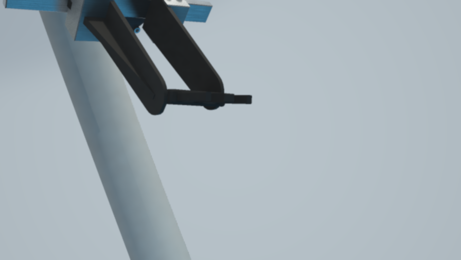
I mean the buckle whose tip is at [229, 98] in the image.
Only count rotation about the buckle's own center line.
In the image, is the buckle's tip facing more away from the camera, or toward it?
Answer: Toward
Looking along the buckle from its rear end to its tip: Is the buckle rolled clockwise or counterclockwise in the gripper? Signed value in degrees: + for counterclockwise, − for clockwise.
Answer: +6
